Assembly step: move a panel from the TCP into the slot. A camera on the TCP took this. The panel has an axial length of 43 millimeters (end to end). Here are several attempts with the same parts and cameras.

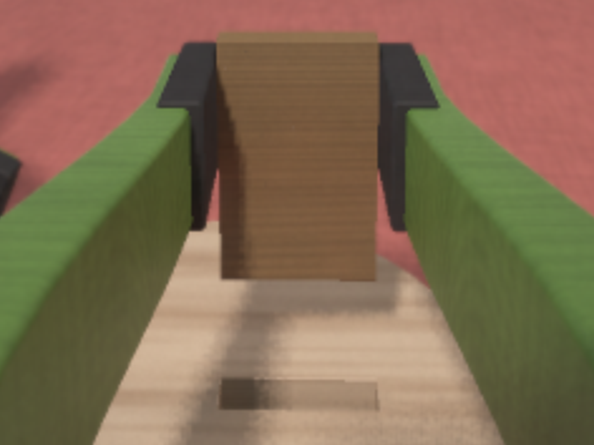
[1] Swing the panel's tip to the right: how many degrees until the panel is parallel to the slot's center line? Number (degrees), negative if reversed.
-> 0

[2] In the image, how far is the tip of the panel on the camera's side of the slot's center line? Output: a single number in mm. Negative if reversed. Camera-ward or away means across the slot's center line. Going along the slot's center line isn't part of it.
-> 0.0

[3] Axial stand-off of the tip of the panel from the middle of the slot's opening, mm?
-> 23.9 mm

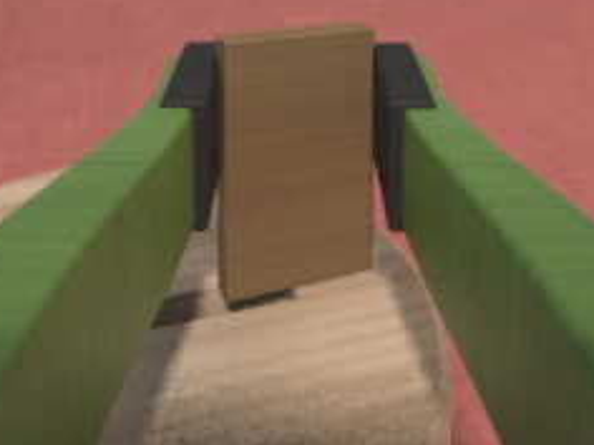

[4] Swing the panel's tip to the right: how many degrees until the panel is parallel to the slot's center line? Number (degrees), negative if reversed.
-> 1

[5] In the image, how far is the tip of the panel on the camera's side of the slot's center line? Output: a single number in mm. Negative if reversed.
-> -4.0

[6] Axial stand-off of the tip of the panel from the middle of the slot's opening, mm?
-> 0.8 mm

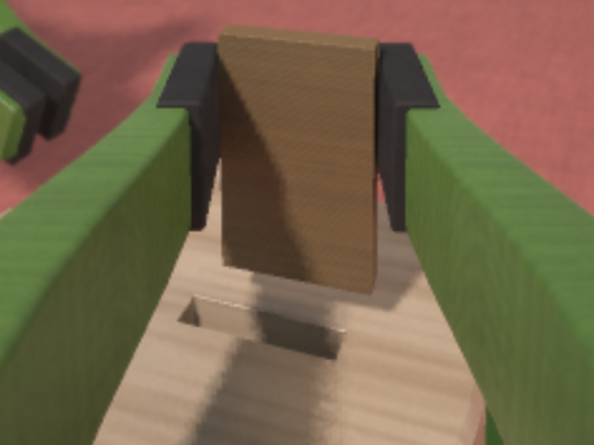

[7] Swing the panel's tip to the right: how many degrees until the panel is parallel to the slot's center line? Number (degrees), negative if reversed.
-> 0

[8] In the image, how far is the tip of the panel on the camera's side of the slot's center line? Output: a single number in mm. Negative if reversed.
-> -3.1

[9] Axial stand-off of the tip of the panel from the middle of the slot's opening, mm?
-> 7.8 mm

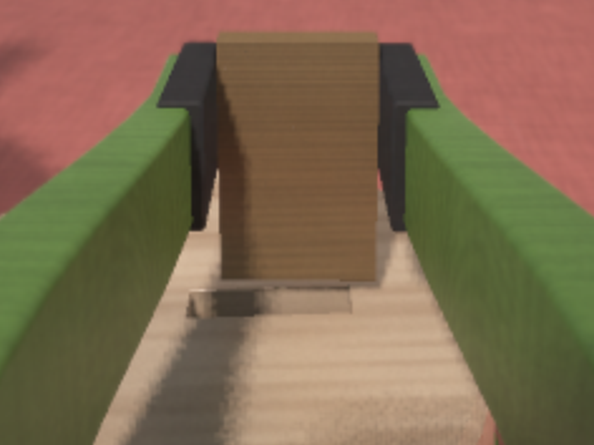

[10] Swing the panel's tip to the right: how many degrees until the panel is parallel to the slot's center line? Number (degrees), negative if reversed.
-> 2

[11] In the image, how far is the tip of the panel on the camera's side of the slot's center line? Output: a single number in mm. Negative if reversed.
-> -0.4

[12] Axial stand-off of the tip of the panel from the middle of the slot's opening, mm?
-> 5.0 mm

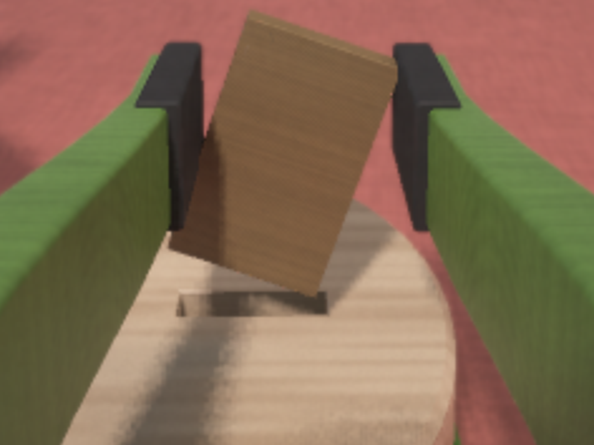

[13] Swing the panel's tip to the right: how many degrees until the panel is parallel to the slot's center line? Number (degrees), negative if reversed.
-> 19

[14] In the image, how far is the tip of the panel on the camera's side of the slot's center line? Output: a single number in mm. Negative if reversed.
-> 9.9

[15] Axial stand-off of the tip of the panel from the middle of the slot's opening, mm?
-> 15.1 mm

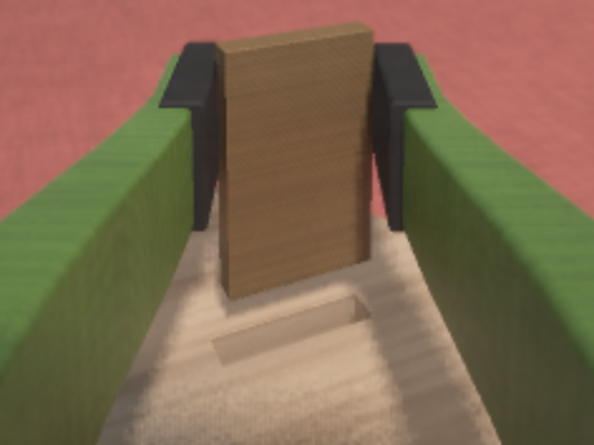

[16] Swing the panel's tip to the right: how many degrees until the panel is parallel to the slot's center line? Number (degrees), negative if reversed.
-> 0

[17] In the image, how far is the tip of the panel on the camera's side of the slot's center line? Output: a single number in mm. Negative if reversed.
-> 0.2

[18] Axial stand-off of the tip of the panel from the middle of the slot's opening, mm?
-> 10.9 mm

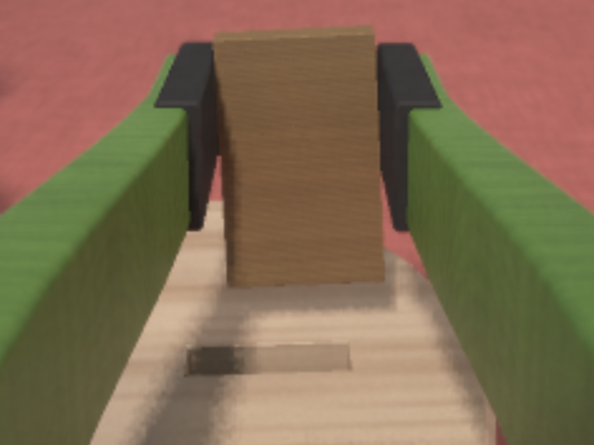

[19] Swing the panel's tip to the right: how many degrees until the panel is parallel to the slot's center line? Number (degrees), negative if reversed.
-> -3

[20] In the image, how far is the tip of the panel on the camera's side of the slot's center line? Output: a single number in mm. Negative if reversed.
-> -0.8

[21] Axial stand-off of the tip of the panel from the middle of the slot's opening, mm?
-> 14.3 mm

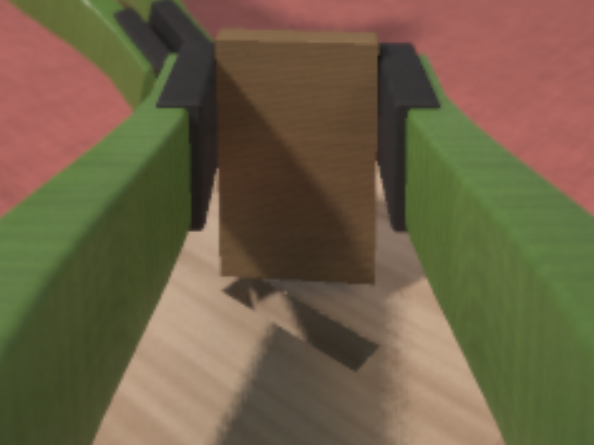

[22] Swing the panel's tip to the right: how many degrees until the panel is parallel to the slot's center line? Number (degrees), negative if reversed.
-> 0

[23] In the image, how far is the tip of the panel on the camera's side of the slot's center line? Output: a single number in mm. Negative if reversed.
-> -6.6

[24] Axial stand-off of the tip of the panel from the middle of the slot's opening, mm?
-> 3.4 mm
